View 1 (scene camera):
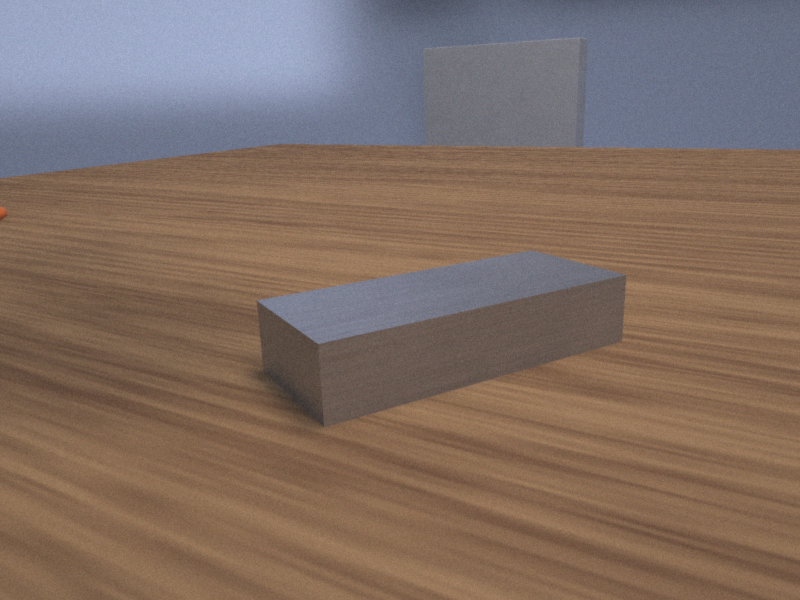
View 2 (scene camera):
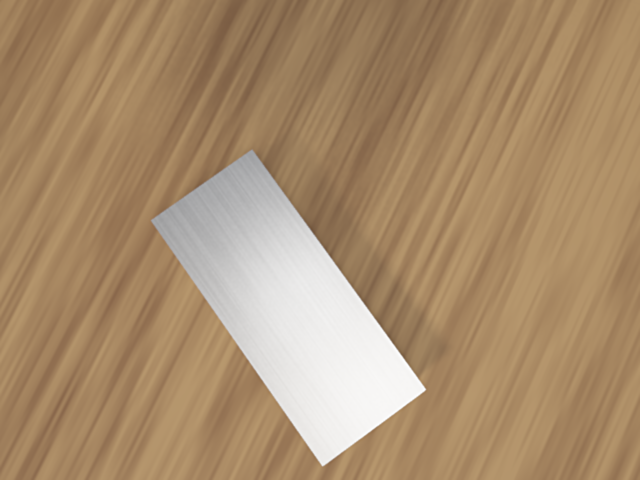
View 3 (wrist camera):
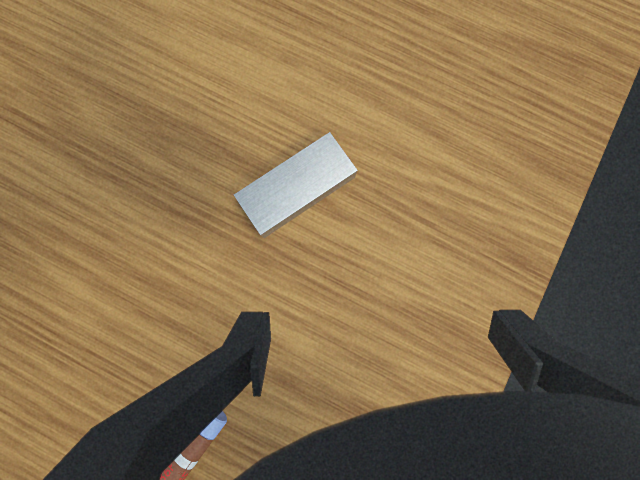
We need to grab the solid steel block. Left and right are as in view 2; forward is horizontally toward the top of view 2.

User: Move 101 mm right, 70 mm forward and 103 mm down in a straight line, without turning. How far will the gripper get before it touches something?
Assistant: All the way
